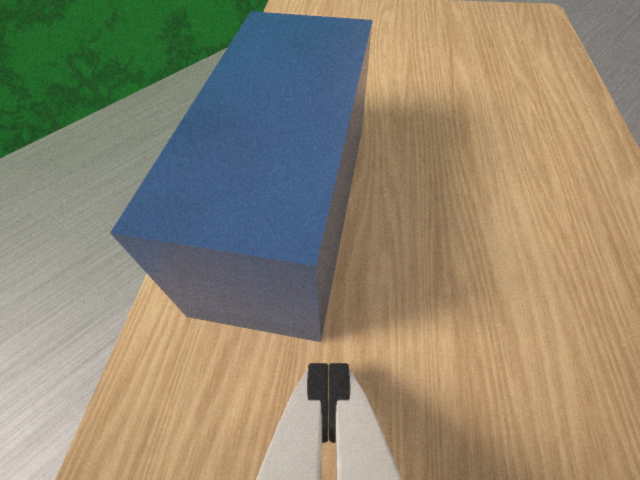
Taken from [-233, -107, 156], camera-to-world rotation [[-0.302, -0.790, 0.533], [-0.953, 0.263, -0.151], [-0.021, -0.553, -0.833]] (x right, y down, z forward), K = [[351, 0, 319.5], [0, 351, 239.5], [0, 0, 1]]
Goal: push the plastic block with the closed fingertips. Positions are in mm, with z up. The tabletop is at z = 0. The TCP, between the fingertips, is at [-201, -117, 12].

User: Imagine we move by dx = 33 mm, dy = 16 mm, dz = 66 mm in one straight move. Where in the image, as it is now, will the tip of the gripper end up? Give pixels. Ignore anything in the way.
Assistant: [235, 213]

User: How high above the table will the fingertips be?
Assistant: 78 mm

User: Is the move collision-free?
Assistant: No
